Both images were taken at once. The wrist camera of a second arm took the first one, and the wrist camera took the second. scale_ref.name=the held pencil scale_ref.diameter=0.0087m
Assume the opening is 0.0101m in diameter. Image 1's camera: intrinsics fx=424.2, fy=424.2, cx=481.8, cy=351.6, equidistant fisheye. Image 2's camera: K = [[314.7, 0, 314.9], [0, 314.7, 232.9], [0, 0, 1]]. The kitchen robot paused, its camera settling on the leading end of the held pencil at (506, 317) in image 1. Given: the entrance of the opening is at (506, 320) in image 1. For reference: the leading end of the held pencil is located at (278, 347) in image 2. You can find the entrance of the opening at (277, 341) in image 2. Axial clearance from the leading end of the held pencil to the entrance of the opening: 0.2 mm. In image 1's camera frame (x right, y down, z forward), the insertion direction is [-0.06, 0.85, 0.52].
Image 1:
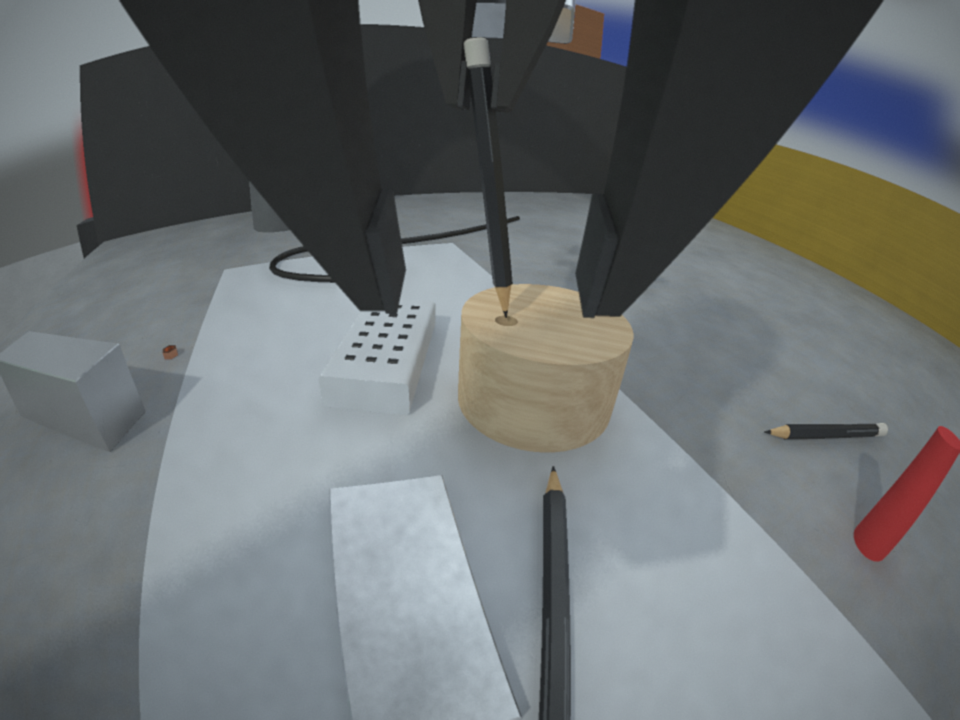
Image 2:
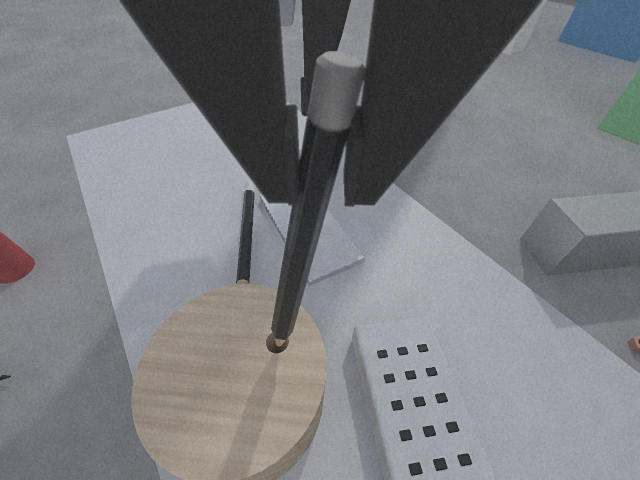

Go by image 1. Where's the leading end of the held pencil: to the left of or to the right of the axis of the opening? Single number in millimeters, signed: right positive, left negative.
-0.3
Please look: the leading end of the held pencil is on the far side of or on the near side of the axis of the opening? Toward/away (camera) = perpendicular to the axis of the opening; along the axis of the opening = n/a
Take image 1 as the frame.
Far side
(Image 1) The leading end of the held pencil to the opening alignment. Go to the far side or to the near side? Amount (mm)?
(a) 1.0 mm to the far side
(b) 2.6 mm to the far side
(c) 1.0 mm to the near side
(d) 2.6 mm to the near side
d
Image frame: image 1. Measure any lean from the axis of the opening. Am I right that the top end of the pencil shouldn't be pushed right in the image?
No
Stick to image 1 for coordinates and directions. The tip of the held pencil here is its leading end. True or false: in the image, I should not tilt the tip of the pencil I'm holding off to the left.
False
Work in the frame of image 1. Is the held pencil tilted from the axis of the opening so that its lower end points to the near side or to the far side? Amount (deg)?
Far side, 1 deg
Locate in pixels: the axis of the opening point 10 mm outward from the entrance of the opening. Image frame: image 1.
(508, 299)
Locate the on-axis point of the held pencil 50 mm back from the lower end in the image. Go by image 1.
(494, 205)
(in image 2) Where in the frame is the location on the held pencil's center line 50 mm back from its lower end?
(292, 281)
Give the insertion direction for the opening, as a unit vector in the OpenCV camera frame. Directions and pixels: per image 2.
[-0.01, 0.67, 0.75]
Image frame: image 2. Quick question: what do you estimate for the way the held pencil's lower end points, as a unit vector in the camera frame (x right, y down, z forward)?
[-0.18, 0.68, 0.71]
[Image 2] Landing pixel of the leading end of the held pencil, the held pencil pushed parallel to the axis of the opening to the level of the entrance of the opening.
(278, 347)
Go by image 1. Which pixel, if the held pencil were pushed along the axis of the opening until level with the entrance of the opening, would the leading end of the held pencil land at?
(505, 318)
